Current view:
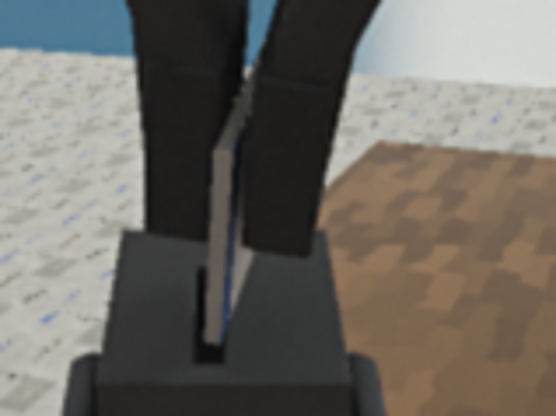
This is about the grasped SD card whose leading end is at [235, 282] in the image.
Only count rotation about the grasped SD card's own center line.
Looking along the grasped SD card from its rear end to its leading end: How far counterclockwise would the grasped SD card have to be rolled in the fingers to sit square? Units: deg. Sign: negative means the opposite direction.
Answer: 4
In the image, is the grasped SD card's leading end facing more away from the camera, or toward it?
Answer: away
